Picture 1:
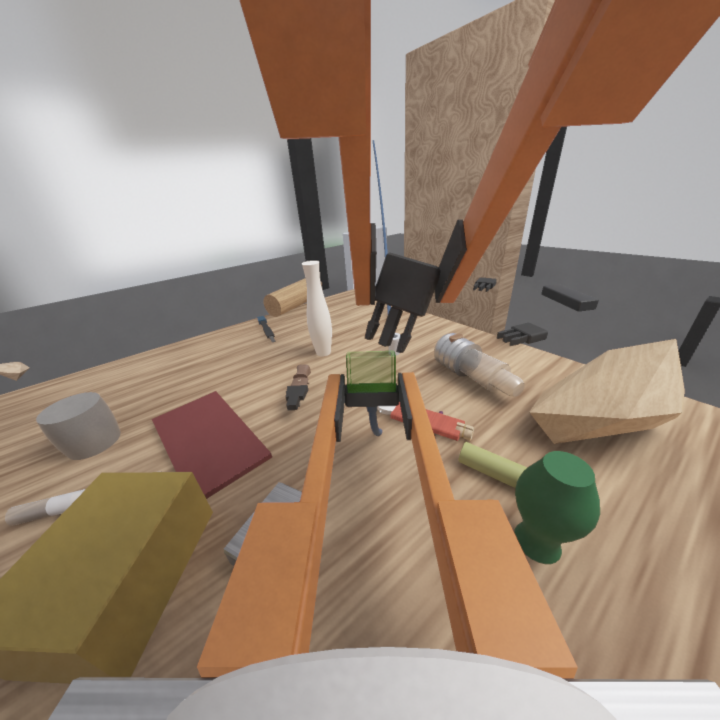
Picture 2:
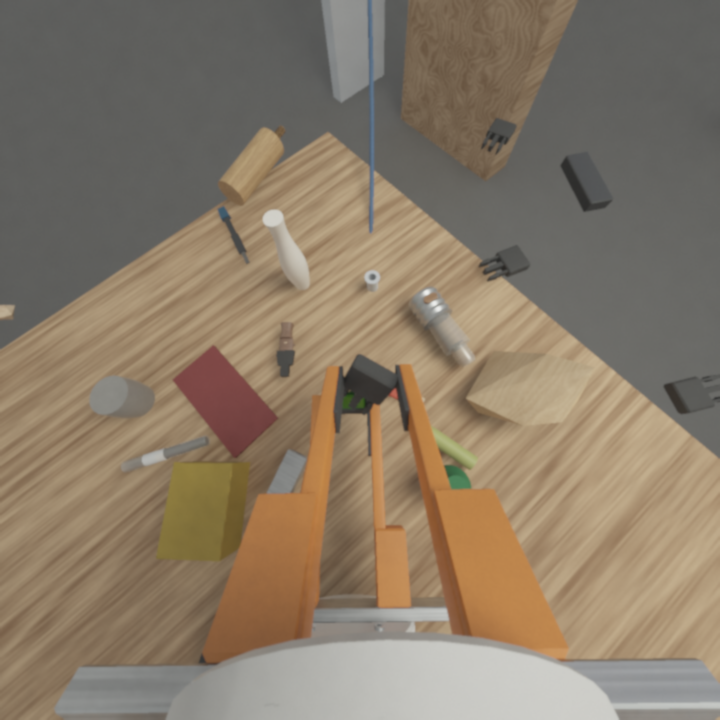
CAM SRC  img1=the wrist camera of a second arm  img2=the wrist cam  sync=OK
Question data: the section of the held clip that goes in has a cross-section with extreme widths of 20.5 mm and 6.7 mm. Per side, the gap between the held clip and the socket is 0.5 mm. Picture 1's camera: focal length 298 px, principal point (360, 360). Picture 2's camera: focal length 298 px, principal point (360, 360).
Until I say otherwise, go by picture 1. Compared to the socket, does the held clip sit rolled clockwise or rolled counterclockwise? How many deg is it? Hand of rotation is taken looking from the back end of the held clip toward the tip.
clockwise, 25°
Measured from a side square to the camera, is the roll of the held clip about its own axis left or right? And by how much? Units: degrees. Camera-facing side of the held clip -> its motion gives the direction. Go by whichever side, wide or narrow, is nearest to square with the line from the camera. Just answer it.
left, 17°
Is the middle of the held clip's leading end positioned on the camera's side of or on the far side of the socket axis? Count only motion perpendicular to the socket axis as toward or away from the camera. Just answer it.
camera's side
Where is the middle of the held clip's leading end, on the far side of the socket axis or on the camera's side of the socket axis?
camera's side
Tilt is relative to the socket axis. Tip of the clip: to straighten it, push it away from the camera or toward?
Away
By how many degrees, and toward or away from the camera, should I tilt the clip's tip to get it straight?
5 degrees, away from the camera.
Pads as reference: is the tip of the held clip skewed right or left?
left
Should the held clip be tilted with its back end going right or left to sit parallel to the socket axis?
left
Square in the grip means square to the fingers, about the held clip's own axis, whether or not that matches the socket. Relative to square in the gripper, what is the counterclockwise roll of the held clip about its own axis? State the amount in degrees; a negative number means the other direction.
-24
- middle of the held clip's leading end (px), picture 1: (383, 345)
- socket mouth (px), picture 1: (370, 354)
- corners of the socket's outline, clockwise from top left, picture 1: (350, 352), (391, 351), (392, 355), (349, 357)
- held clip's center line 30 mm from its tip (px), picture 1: (407, 281)
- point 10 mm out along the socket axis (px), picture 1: (370, 335)
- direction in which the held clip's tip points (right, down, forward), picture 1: [-0.32, 0.92, 0.23]
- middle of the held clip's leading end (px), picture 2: (353, 403)
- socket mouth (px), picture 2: (344, 389)
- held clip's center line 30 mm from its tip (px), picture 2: (370, 379)
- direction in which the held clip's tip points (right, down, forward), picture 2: [-0.32, 0.54, 0.78]
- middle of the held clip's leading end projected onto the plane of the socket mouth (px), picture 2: (353, 408)
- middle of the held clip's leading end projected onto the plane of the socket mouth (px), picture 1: (384, 361)
